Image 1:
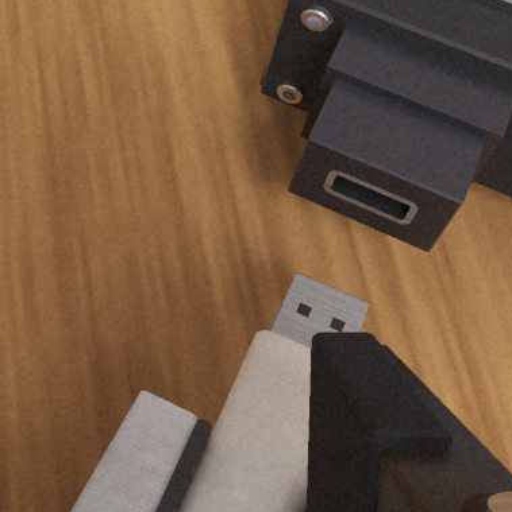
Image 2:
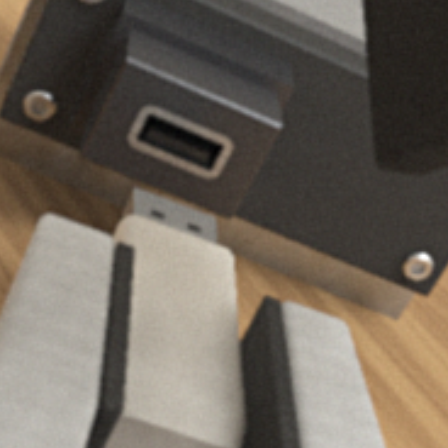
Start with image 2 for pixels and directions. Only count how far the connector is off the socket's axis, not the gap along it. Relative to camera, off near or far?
Far
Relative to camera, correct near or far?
Near
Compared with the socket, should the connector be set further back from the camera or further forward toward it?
Further forward
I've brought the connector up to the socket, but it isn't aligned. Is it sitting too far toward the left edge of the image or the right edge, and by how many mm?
The left edge, 1.4 mm
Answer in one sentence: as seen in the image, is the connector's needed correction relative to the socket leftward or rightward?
Its needed correction is rightward.
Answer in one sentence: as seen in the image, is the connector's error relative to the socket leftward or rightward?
Its error is leftward.
